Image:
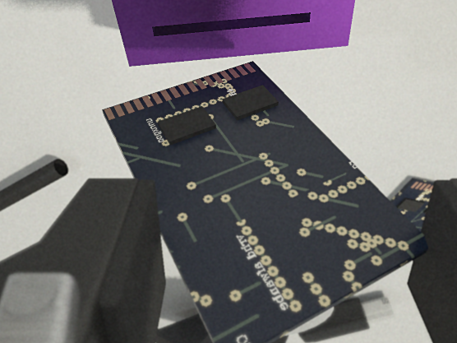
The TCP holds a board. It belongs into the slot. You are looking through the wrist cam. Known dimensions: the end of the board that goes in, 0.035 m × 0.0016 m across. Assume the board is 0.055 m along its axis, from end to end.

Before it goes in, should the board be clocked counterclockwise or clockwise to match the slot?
counterclockwise
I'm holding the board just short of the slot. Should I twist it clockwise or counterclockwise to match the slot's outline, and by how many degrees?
Counterclockwise, 2.2 degrees.
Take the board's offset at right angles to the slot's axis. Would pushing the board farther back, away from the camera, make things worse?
Yes
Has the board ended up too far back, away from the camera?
Yes
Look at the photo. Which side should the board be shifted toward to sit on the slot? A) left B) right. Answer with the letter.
B
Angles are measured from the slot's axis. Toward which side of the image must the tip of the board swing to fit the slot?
Right
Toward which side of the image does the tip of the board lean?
Left
